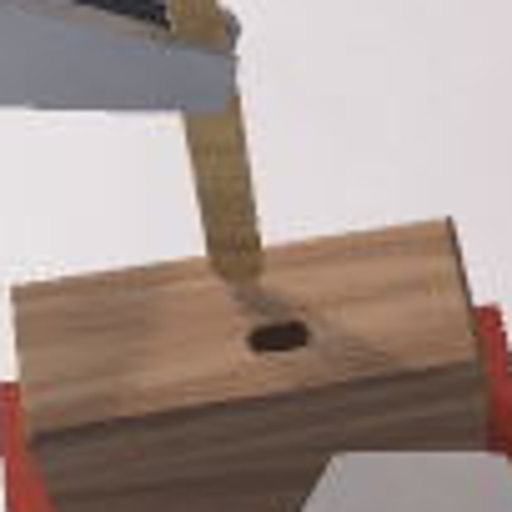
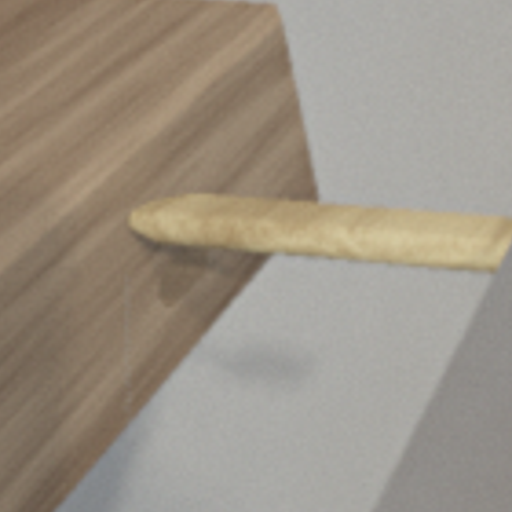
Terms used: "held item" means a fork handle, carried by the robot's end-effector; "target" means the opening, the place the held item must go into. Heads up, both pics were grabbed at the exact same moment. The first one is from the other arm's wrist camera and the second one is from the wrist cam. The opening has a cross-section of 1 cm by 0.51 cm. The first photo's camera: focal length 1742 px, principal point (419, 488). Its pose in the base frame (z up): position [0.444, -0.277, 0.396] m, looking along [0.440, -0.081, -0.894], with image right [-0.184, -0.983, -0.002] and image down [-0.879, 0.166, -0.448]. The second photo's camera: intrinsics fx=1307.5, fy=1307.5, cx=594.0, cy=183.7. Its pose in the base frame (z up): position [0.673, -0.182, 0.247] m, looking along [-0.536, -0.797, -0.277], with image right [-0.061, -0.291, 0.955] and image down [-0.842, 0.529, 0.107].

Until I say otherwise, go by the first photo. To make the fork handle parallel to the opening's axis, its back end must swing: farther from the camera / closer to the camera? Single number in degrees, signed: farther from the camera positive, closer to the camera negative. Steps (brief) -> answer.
Leading end at (239, 281)
50 mm back along its center line: (202, 57)
If it were straight, that would be at (203, 72)
The difference has a component of 15.0 px farther from the camera
At about 5.88 px/mm, that's 15.0 / 5.88 = 2.6 mm
Its back end leans asin(2.6 / 50) = 3° that way, so its leading end points closer to the camera
Answer: -3
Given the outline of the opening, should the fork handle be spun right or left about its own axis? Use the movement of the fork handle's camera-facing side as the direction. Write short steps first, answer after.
Across its leading end, its midline runs from (223, 280) to (255, 282)
Matched to the opening, that would run from (223, 284) to (255, 279)
So it's rolled about 14° left
Answer: Right
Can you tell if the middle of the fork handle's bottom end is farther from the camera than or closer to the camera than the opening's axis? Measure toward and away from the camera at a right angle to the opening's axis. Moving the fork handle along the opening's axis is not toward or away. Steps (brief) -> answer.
The first photo: leading end at (239, 281), opening at (278, 337)
The second photo: leading end at (144, 215), opening at (184, 271)
Let g be the gap along the axis, d the offset away from the first photo's camera, and s the offset to the right in the first photo
s ≈ -4.8 mm
In the first photo it looks 9.6 mm out along the axis: 0.53 g + 0.85 d + 0.01 s = 9.6
In the second photo it looks -4.9 mm out along the axis: 0.84 g - 0.35 d + 0.42 s = -4.9
Solving: g = 1.0 mm, d = 10.7 mm
Answer: Farther
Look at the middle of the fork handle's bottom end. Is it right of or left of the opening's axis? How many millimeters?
Left, 4.8 mm
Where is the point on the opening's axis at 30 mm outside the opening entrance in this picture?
(263, 225)
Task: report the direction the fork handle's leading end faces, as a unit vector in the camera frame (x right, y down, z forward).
[0.01, 0.49, 0.87]
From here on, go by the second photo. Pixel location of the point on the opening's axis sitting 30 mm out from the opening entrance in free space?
(429, 307)
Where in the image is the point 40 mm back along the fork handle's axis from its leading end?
(497, 244)
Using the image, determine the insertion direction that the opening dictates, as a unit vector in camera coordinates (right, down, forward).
[-0.95, -0.11, 0.28]
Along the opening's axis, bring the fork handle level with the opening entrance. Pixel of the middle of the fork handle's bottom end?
(137, 214)
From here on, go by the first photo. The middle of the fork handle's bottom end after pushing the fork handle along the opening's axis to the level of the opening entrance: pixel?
(239, 284)
